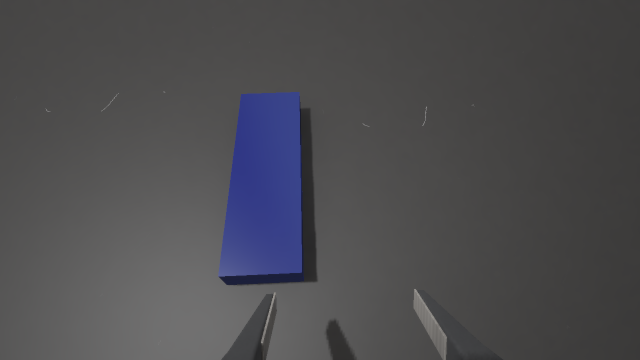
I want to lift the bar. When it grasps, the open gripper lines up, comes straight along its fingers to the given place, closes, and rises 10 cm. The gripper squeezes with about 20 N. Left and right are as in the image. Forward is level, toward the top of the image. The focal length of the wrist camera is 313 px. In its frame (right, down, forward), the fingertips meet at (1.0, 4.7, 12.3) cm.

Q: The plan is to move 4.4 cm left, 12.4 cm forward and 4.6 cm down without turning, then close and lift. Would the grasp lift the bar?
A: Yes.

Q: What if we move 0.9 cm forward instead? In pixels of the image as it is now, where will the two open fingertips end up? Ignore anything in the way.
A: (278, 279) and (410, 276)

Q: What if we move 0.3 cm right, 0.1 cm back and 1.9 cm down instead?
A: (287, 313) and (409, 310)
